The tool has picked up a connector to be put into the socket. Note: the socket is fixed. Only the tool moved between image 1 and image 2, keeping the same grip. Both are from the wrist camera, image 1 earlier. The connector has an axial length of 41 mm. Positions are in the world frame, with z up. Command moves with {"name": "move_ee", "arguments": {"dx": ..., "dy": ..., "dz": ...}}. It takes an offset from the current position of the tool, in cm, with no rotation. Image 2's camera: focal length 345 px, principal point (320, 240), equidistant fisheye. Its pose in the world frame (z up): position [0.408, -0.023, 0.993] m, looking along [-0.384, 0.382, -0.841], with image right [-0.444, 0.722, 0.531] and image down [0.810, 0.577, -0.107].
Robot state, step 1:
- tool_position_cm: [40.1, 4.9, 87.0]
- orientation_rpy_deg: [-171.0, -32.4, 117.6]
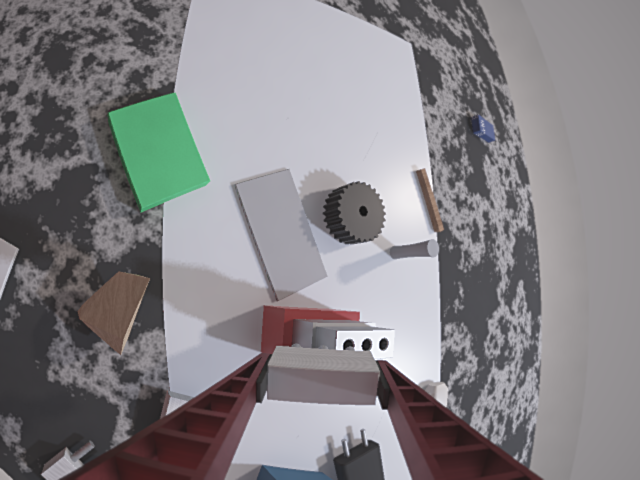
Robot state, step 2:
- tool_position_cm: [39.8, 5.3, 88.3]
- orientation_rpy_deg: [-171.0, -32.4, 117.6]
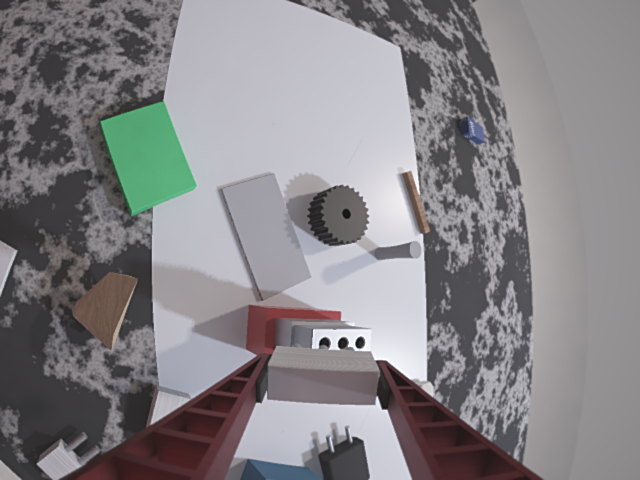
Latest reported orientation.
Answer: [-171.0, -32.4, 117.6]

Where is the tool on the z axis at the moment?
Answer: 88.3 cm

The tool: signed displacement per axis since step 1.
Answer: [-0.3, 0.4, 1.3]

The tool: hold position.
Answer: {"name": "move_ee", "arguments": {"dx": 0.0, "dy": 0.0, "dz": 0.0}}

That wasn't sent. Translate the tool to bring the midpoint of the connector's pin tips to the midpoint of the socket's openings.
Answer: {"name": "move_ee", "arguments": {"dx": -1.2, "dy": 2.5, "dz": -2.4}}
